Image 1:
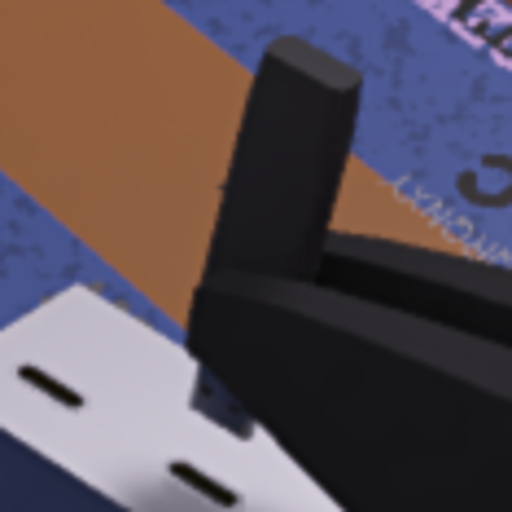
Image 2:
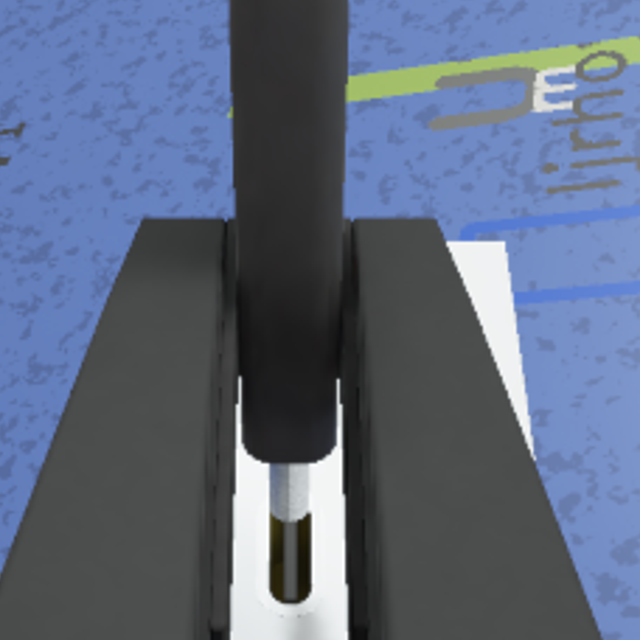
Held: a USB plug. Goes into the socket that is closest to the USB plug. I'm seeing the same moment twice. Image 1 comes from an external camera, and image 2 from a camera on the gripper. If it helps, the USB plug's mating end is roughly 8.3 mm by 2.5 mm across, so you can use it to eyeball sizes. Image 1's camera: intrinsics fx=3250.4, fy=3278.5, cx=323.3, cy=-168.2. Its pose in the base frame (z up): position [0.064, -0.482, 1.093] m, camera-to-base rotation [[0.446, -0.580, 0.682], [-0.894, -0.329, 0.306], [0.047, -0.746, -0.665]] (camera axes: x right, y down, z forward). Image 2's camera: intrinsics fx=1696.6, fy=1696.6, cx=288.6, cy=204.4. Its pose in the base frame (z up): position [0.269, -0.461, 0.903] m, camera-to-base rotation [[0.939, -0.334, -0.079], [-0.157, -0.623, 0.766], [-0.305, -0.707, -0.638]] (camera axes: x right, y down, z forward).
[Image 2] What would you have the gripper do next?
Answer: It's lined up and straight, so slide it straight in.

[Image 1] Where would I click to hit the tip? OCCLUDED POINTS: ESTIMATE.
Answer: (220,420)

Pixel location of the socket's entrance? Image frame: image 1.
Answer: (202,484)

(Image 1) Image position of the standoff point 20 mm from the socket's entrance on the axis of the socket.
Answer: (243,330)

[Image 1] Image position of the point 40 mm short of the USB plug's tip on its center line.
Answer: (305,97)

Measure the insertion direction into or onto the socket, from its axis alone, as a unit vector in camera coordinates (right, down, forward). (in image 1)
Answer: [-0.22, 0.87, 0.44]

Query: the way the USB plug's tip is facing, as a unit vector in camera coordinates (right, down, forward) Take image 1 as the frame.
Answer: [-0.22, 0.87, 0.44]

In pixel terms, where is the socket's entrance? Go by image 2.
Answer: (290,551)

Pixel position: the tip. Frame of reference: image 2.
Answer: (289,471)

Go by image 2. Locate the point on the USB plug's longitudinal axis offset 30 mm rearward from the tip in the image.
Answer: (289,101)

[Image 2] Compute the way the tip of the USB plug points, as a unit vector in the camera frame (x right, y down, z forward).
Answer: [0.00, 0.74, 0.67]

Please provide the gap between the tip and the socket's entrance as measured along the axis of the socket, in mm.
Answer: 9 mm

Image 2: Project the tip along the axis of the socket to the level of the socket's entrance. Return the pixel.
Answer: (289,552)

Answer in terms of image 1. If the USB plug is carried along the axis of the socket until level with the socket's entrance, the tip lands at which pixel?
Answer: (203,485)

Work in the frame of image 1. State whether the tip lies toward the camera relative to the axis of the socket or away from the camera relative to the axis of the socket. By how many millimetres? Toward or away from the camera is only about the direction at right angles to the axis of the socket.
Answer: 0 mm

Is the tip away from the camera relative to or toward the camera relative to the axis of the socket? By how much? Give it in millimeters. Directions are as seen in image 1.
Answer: 0 mm
